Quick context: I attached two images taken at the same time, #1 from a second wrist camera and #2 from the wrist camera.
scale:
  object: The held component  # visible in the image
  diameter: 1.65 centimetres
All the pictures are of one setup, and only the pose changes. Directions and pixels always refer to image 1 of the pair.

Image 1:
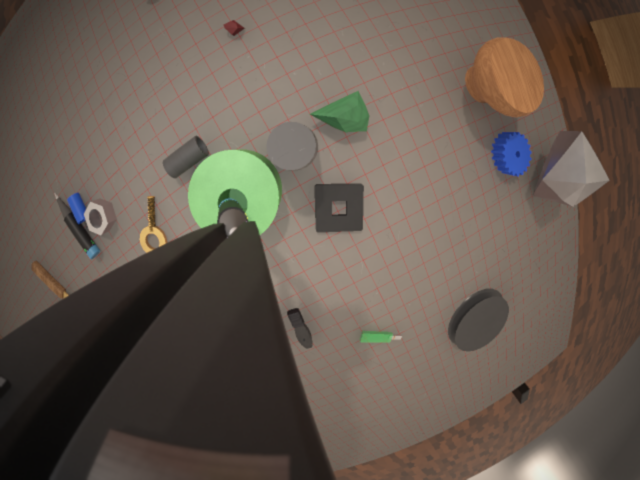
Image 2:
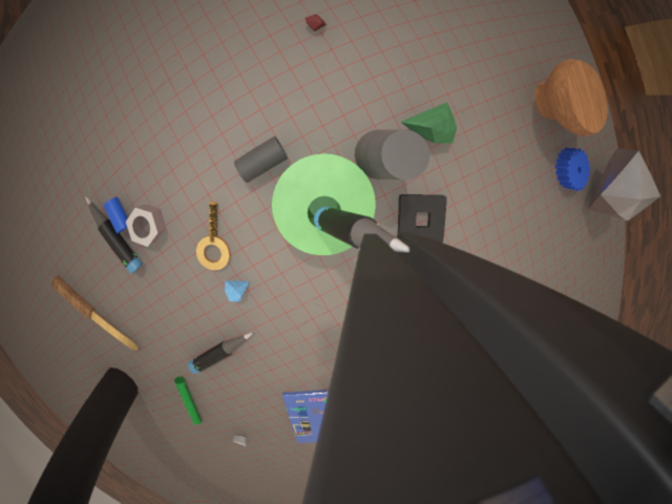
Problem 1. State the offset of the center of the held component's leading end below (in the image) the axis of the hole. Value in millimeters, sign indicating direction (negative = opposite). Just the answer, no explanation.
2.0
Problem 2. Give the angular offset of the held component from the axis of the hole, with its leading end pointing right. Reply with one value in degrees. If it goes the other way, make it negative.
-16
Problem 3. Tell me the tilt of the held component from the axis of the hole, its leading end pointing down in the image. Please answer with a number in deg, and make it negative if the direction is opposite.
5

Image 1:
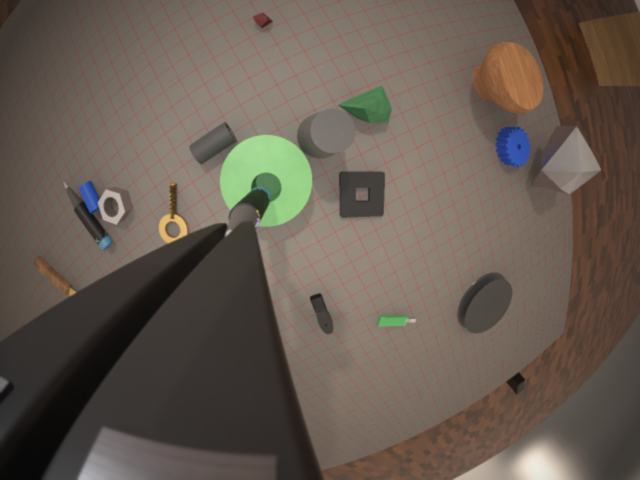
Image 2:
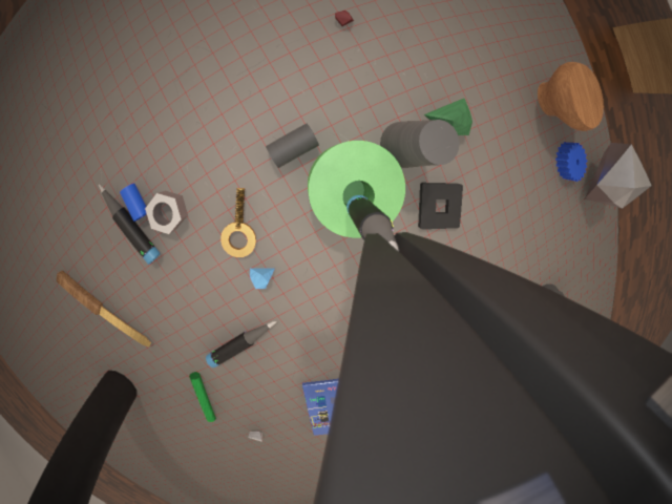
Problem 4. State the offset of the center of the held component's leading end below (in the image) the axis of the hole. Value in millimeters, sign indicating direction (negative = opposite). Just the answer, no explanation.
4.8
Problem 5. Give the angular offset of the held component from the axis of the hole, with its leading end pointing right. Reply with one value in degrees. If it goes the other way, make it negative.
3
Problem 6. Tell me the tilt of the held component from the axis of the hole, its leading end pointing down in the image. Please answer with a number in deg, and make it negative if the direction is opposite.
0

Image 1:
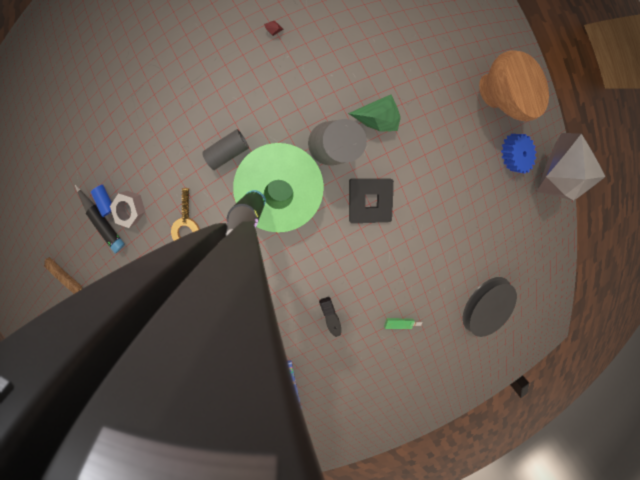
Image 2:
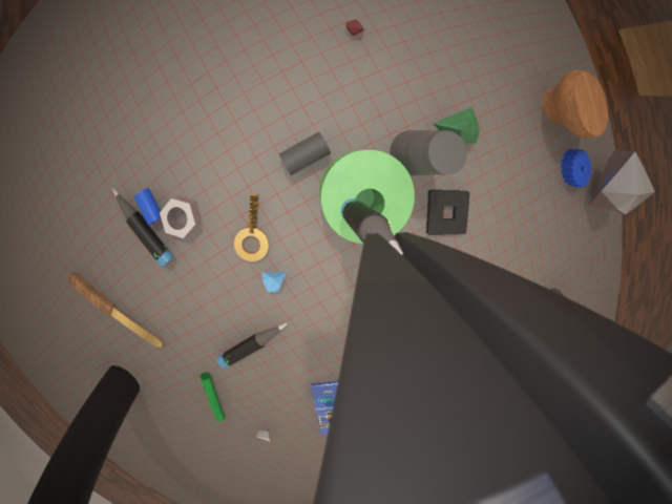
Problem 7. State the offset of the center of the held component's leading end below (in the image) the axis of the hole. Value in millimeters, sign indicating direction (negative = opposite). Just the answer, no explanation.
0.7
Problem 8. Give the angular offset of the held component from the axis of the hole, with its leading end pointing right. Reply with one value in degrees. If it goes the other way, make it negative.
-2
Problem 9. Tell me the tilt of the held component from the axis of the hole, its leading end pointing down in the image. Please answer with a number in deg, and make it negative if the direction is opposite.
1

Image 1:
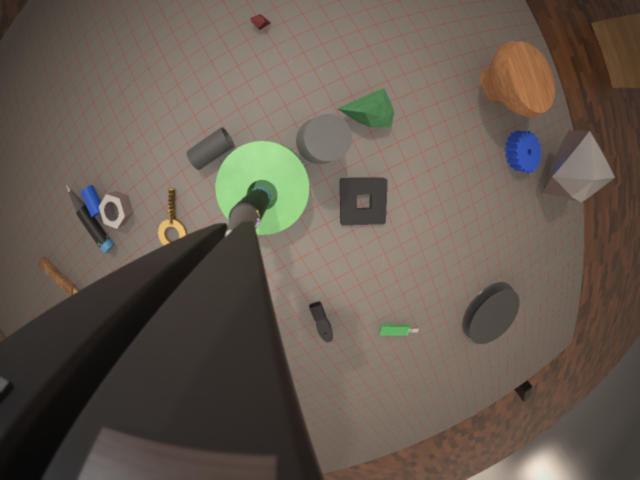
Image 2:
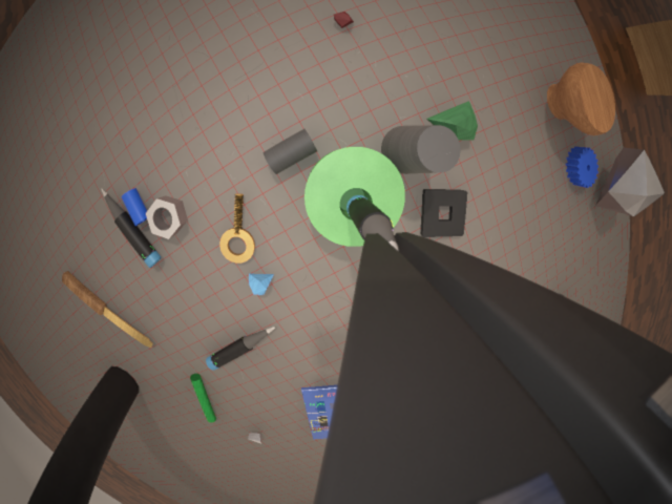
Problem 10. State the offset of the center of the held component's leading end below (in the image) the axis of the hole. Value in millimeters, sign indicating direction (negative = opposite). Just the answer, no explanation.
0.0
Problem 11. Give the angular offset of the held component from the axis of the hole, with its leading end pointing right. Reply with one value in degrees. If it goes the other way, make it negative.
0
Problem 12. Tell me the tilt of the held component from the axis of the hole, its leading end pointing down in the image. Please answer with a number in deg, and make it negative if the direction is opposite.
0

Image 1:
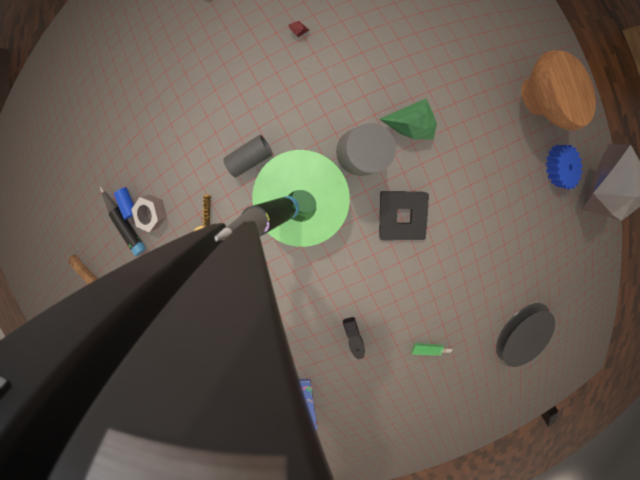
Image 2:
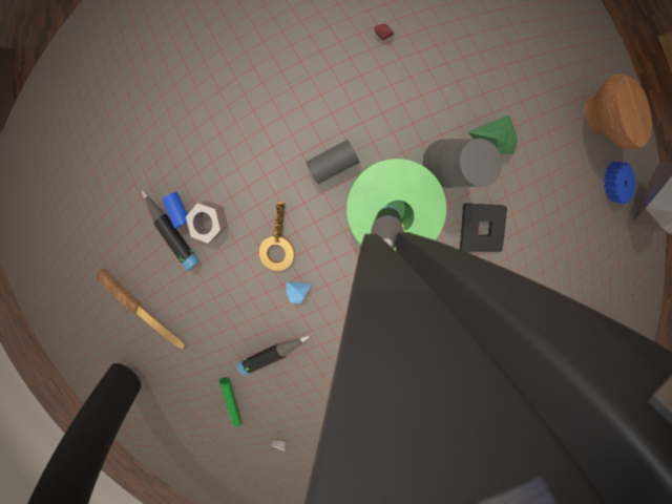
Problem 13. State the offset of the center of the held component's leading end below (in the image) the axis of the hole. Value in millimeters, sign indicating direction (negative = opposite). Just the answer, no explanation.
-0.2
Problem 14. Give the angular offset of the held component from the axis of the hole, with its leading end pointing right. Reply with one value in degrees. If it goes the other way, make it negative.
8
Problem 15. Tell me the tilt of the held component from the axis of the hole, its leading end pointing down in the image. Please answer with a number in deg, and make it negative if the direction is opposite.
3

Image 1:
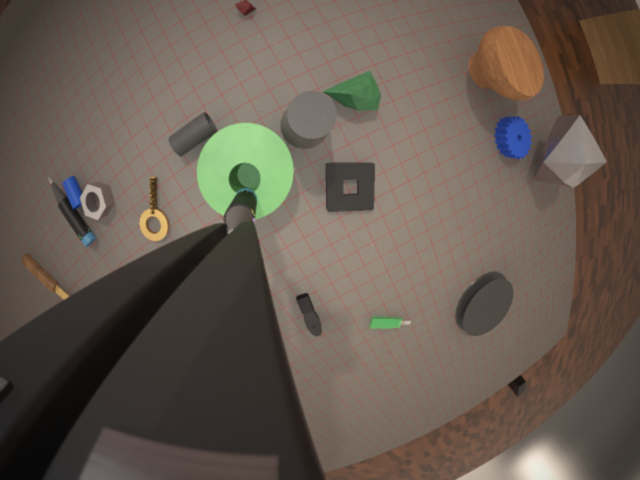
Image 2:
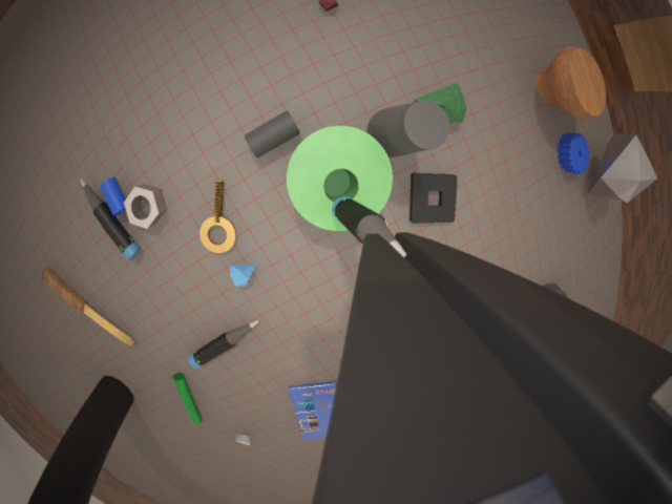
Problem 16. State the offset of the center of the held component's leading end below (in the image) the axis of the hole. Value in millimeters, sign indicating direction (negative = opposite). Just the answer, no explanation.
14.5
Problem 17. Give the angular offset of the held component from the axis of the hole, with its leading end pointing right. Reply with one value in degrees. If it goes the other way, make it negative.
-5
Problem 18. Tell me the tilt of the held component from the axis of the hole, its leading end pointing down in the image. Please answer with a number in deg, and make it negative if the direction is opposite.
0
